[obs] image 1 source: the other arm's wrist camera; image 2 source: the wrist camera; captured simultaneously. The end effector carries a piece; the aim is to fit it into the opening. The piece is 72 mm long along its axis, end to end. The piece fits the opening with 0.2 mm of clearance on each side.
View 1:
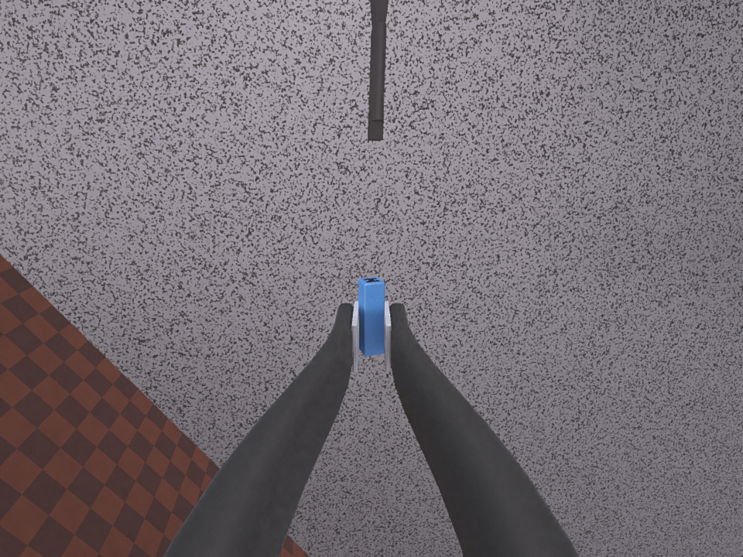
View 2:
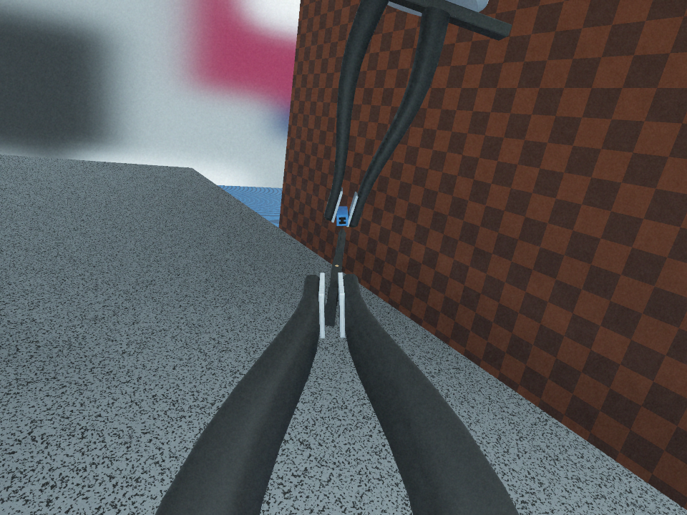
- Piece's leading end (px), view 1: (375, 140)
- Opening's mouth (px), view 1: (371, 280)
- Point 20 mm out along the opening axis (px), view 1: (371, 215)
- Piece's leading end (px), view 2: (342, 235)
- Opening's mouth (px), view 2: (342, 220)
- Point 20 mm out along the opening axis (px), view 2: (342, 229)
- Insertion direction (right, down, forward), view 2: [-0.01, -0.34, 0.94]
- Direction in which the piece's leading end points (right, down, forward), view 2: [0.05, -0.41, 0.91]
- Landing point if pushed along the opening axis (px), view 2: (341, 215)
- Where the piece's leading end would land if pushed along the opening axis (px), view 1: (374, 282)
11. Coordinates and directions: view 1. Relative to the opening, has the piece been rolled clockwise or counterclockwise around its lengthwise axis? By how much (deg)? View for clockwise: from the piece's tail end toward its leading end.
Unclear from this view: somewhere between 25° clockwise and 11° counterclockwise. A closer look or another angle would help.
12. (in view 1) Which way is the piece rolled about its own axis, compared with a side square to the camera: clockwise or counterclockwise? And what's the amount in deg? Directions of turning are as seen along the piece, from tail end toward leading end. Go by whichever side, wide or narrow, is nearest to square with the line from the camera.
Hard to tell from this view: probably between 6° clockwise and 30° counterclockwise. I'd look again from closer, or from another side.
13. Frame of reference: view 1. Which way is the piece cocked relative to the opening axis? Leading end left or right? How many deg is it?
2° left
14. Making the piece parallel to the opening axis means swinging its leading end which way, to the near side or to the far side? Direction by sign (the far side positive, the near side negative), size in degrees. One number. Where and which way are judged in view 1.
5
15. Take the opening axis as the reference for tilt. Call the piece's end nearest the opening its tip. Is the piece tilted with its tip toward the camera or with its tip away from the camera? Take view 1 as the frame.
It's tilted 5° with its tip toward the camera.
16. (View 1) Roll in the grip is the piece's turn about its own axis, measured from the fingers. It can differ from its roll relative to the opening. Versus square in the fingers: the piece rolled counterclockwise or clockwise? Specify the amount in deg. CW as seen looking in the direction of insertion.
Can't tell exactly from this view: somewhere between 37° clockwise and 1° clockwise. A closer look or another angle would help.
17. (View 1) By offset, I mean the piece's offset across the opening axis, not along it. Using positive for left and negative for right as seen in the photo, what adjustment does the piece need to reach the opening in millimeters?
+1 mm
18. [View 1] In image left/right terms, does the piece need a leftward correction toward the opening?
Yes
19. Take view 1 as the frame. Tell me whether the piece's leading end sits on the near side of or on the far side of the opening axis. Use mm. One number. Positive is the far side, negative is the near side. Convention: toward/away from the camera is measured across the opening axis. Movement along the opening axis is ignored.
-3
